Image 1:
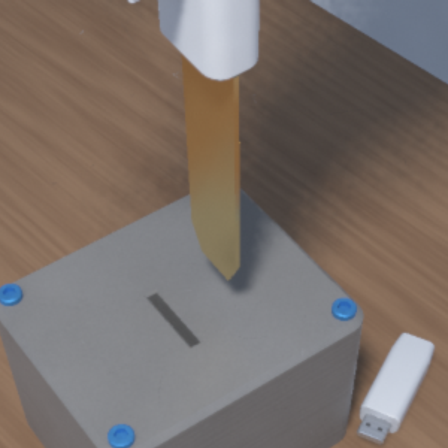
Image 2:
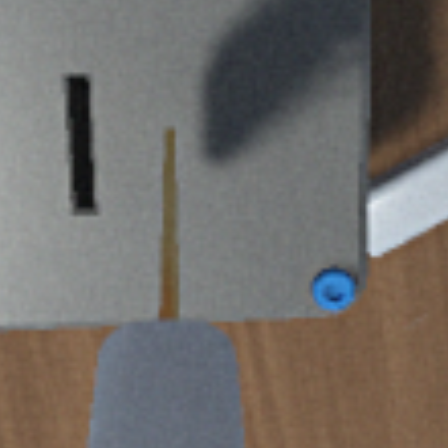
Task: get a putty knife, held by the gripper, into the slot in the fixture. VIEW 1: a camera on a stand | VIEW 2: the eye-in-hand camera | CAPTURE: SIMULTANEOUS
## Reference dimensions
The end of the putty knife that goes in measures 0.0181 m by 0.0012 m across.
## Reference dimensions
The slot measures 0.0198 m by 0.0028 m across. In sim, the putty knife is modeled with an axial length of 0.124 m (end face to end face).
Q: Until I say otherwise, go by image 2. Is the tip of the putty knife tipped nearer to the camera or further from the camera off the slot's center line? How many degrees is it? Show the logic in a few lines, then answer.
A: Tip at (172, 174)
50 mm back along its center line: (170, 346)
If it were straight, that would be at (186, 323)
The difference has a component of 23.5 px further from the camera
At about 9.49 px/mm, that's 23.5 / 9.49 = 2.5 mm
Its tail end leans asin(2.5 / 50) = 3° that way, so its tip points nearer to the camera
Answer: 3° nearer
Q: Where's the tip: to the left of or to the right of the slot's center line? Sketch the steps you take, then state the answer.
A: Tip at (172, 174), slot at (81, 145)
Gap along the axis ≈ 12.1 mm
Pushed straight in, it lands at (169, 149)
Its miss has a component of 88.2 px to the right
Scale that way ≈ 7.06 px/mm
Offset = 88.2 / 7.06 = 12.5 mm
Answer: right
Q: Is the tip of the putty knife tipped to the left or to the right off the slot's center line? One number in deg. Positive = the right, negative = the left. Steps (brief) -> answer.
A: Tip at (172, 174)
50 mm back along its center line: (170, 346)
If it were straight, that would be at (186, 323)
The difference has a component of 15.1 px to the left
At about 10.28 px/mm, that's 15.1 / 10.28 = 1.5 mm
Its tail end leans asin(1.5 / 50) = 2° that way, so its tip points to the right
Answer: +2
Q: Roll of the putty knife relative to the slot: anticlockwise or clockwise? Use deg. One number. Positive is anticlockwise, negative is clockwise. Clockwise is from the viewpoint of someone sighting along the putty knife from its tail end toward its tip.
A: 0
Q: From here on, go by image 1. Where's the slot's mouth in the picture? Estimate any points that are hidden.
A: (173, 317)
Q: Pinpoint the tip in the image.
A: (216, 265)
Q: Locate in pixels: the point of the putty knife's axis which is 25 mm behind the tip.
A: (213, 193)
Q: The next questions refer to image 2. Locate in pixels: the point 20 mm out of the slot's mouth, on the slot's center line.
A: (75, 187)
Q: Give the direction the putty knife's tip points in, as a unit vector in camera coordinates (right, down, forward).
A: [-0.02, -0.33, 0.94]
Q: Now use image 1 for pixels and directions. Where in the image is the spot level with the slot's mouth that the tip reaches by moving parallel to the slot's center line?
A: (217, 298)
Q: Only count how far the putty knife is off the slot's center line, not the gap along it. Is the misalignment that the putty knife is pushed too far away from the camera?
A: Yes
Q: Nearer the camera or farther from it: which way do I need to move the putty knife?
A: Nearer the camera.
